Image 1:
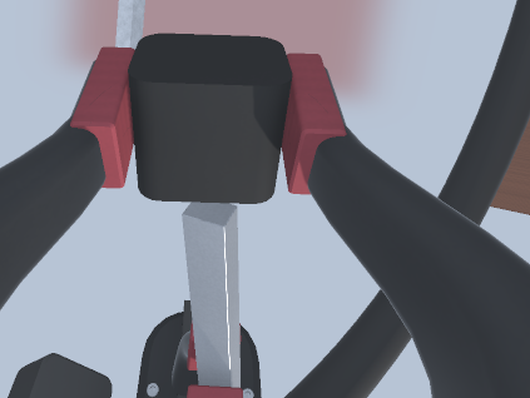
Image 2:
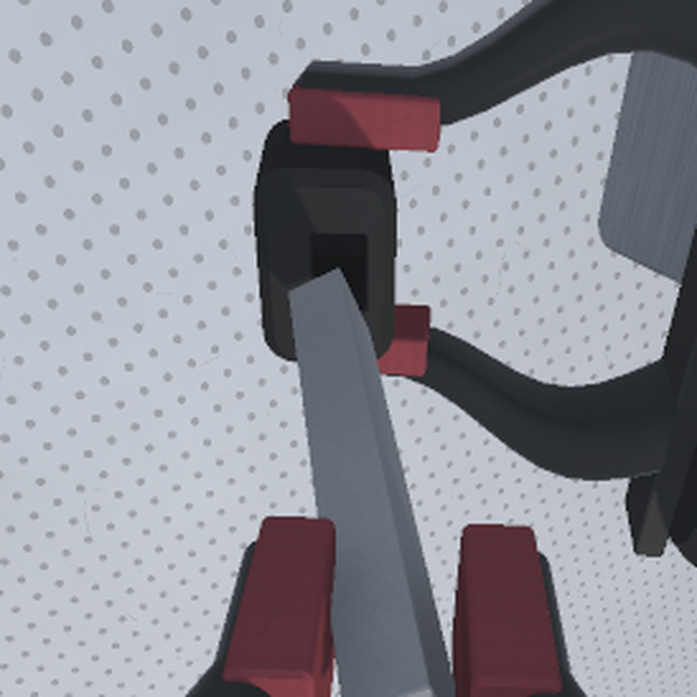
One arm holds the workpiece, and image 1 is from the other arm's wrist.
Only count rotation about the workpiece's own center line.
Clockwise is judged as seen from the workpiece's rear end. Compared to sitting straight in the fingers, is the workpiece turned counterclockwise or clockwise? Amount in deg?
counterclockwise, 24 deg
